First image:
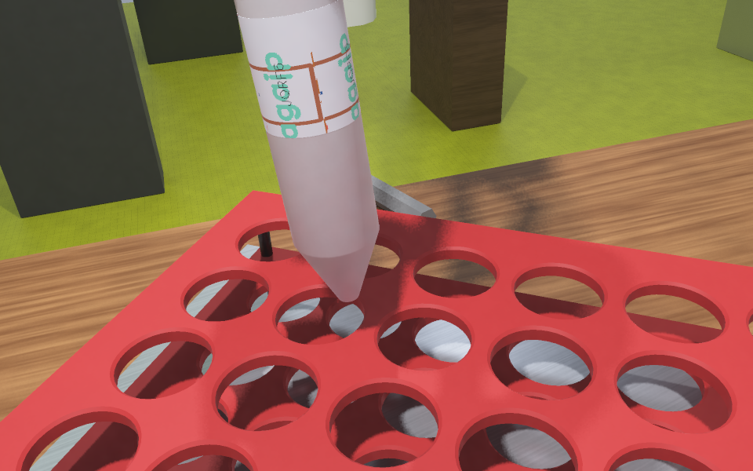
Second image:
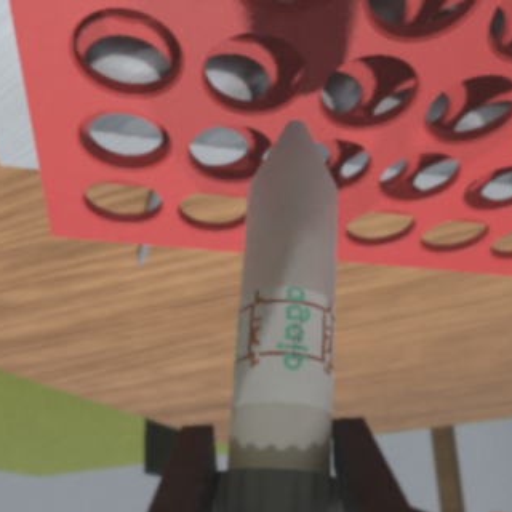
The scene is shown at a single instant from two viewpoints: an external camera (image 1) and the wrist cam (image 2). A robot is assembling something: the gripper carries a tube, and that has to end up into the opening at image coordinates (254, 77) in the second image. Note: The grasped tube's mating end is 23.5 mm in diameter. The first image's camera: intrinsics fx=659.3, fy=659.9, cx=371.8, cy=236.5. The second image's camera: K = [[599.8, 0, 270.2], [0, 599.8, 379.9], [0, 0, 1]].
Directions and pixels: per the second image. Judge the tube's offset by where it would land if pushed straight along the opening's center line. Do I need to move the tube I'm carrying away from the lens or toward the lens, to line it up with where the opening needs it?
I need to move it toward the lens.

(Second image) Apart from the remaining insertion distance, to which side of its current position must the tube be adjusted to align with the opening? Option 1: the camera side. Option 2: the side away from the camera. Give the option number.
1

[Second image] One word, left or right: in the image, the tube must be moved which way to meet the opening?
left

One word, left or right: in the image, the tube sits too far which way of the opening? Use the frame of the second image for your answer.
right

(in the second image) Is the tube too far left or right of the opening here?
right

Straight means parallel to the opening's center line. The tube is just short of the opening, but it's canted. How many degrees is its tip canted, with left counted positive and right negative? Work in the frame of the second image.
-6°

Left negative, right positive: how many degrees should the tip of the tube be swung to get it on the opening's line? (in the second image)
-6°

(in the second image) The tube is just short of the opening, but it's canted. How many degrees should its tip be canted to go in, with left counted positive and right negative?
+6°
